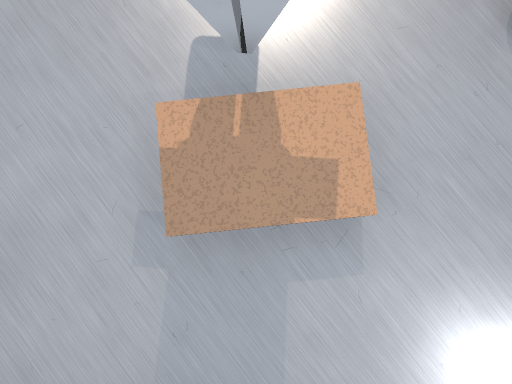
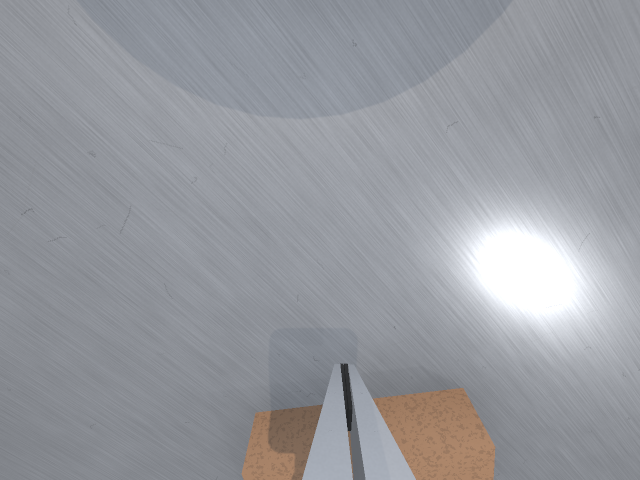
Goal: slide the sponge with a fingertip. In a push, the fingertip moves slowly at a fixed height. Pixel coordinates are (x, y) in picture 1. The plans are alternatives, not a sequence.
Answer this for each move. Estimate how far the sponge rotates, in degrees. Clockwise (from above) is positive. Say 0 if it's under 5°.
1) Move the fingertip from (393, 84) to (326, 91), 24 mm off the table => -9
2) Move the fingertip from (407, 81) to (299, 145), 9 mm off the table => 0
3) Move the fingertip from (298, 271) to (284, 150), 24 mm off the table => -18
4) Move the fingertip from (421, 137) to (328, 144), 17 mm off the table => 0
